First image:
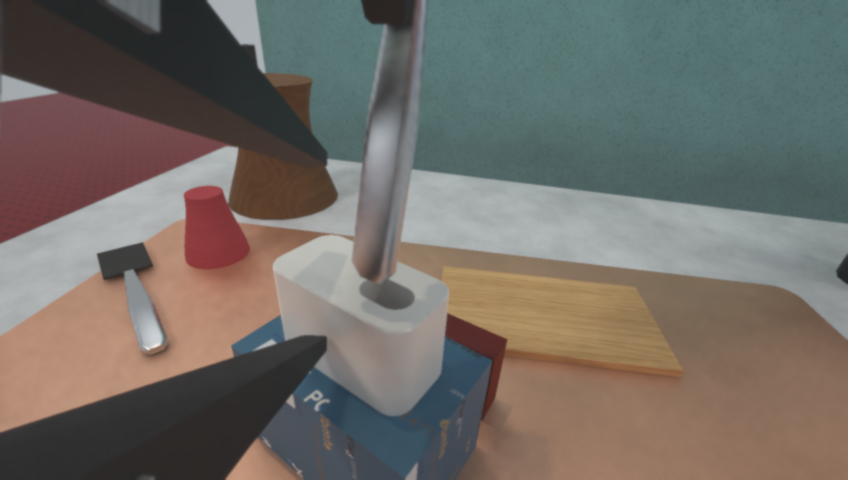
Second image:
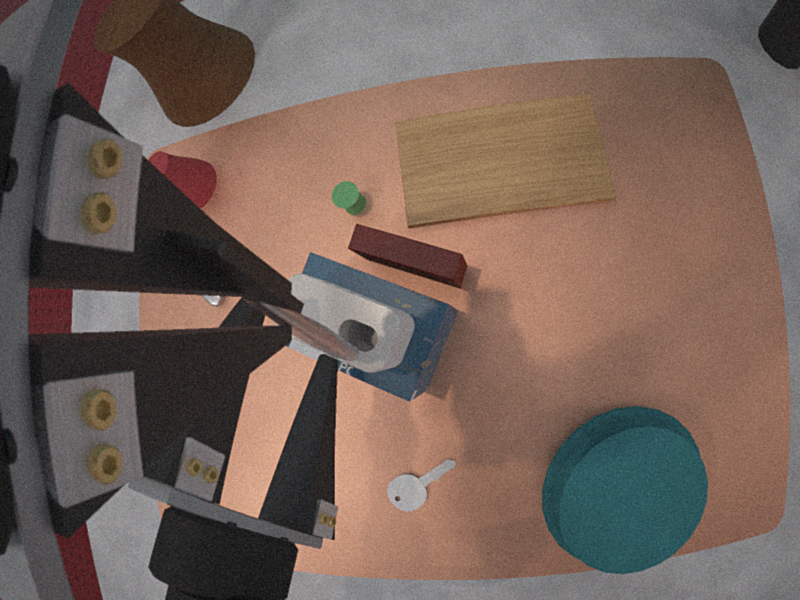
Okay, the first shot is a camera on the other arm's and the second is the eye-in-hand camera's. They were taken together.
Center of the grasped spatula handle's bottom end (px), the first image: [372, 277]
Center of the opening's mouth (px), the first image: [386, 292]
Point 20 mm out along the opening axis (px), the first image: [386, 240]
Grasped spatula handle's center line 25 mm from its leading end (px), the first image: [382, 197]
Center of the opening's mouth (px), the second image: [357, 335]
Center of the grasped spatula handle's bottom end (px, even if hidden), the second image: [345, 352]
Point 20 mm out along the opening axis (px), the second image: [343, 335]
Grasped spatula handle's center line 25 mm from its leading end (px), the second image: [329, 343]
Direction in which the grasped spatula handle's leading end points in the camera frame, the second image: [0.14, 0.26, 0.95]
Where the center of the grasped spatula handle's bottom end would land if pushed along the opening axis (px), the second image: [353, 352]
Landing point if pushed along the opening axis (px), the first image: [372, 306]

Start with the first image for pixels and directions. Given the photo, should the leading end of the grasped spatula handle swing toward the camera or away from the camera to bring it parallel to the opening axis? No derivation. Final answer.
Away

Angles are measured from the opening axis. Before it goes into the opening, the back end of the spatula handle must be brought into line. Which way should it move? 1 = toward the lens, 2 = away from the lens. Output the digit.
1

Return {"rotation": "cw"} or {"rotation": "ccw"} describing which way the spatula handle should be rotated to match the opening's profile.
{"rotation": "cw"}

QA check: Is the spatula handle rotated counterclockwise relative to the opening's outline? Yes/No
Yes

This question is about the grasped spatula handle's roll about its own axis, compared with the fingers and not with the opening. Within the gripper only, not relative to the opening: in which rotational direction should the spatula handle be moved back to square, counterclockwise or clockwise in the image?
Counterclockwise

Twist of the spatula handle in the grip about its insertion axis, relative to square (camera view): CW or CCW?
CW

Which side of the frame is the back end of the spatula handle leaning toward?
Right

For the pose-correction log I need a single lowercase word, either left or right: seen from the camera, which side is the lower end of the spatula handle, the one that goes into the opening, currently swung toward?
left

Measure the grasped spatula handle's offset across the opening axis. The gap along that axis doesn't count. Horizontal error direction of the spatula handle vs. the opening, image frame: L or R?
L

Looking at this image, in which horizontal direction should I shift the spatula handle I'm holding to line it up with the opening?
To the right.

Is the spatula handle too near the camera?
Yes
